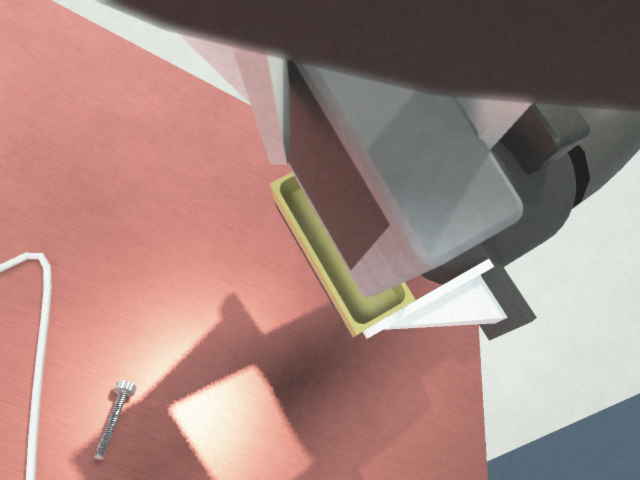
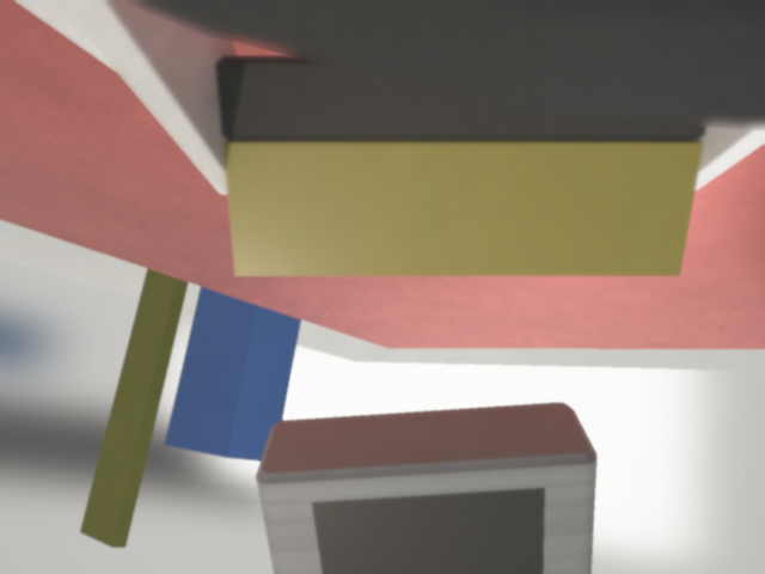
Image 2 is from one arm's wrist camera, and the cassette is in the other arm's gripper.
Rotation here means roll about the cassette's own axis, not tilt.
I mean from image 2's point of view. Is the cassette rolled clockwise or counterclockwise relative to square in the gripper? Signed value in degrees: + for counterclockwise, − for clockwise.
-29
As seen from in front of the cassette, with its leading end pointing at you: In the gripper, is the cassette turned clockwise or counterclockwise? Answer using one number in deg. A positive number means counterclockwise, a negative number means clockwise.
-29
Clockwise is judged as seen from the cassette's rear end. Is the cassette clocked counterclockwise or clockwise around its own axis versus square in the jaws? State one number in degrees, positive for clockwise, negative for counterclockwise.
-29
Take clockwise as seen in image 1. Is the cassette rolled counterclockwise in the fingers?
yes
